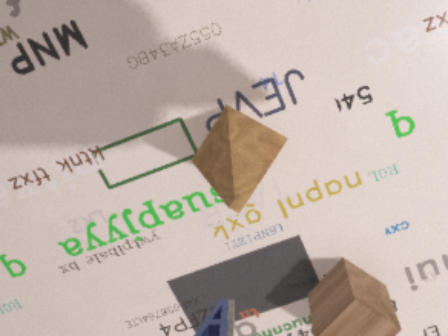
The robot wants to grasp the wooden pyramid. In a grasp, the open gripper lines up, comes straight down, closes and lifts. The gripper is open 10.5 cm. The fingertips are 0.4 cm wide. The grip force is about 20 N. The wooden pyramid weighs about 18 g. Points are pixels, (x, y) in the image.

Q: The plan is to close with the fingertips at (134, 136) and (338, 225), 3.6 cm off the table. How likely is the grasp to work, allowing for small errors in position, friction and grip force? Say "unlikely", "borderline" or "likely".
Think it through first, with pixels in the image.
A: Way in: clear.
The fingers overlap it by 1.7 cm from their tips.
Width at the pads: 1.5 cm
Once gripped, the pads press on it about 20° from head-on.
Weight: about 18 g
Center of mass: (238, 163), 0.2 cm horizontally from the middle of where it's gripped
The pads can hold that.
Answer: likely
